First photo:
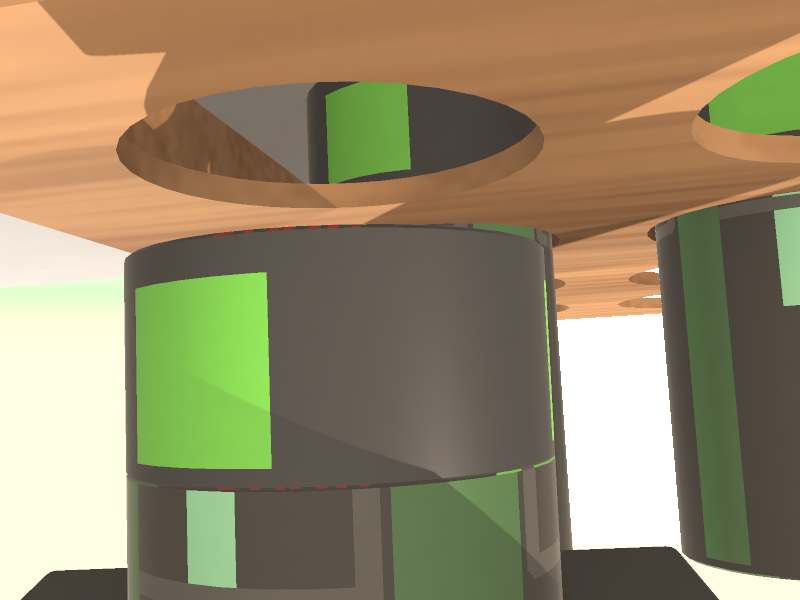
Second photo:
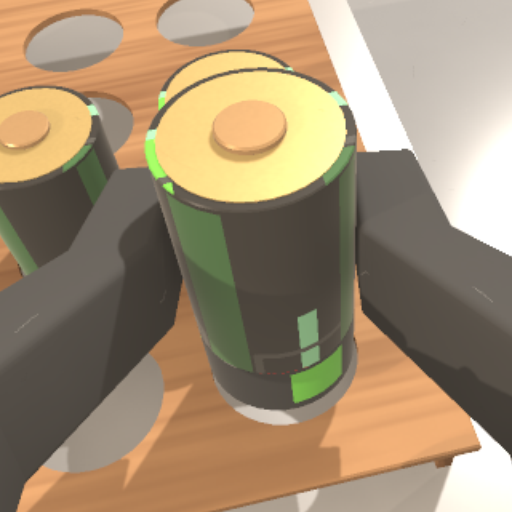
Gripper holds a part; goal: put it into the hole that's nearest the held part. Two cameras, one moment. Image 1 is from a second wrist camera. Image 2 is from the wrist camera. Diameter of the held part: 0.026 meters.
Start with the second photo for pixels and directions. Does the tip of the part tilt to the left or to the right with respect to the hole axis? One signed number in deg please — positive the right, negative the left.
-1

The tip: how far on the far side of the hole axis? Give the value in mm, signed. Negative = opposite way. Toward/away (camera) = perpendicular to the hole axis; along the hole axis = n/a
-1.5

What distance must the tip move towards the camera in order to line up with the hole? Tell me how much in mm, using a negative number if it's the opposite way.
-1.5

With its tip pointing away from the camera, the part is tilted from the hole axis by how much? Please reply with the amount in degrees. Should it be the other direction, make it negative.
-2
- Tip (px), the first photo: [337, 256]
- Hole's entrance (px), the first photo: [334, 160]
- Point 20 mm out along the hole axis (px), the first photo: [346, 465]
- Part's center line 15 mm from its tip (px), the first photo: [345, 495]
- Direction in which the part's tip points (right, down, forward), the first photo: [-0.04, -1.00, 0.08]
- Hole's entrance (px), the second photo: [284, 355]
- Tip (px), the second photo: [280, 344]
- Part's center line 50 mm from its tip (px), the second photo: [250, 131]
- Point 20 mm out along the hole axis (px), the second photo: [274, 296]
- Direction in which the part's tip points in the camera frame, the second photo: [0.05, 0.61, 0.79]
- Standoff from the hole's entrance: 6.8 mm
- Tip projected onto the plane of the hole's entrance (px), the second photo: [283, 362]
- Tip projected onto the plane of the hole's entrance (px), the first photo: [334, 153]
